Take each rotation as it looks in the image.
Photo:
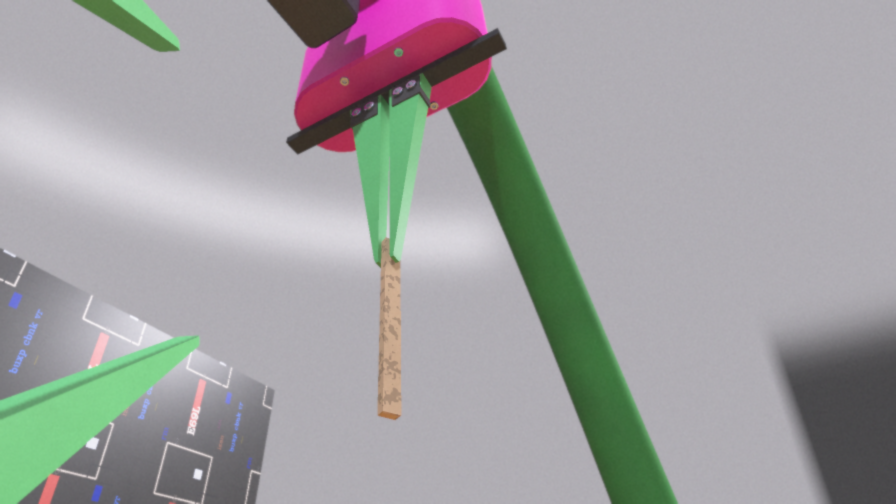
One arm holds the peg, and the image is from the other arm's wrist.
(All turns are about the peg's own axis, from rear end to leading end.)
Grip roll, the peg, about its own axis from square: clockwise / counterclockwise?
Counterclockwise

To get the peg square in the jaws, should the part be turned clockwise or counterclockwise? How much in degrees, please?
Clockwise, 27.1°
